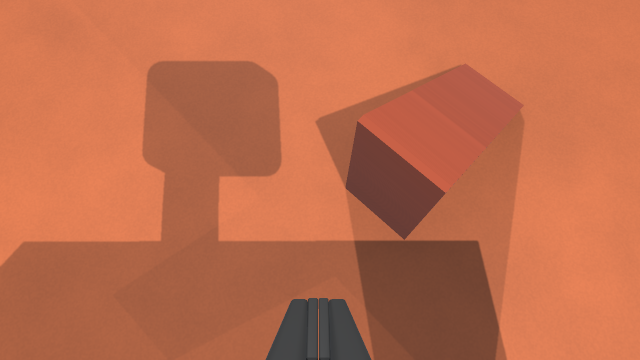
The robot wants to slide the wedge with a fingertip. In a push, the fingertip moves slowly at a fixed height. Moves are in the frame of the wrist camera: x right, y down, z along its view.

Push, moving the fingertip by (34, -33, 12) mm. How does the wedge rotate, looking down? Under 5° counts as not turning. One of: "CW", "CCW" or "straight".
CCW
